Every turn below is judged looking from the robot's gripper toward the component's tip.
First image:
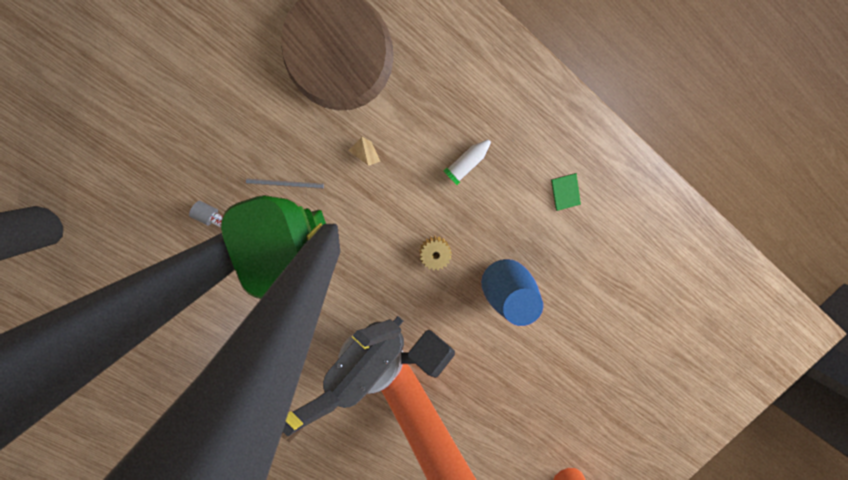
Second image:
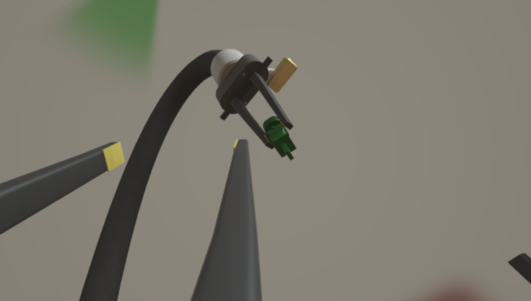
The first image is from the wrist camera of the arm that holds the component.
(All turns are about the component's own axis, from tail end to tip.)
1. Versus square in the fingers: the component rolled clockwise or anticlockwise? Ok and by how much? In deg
16.7° anticlockwise
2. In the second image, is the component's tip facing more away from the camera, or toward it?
Toward
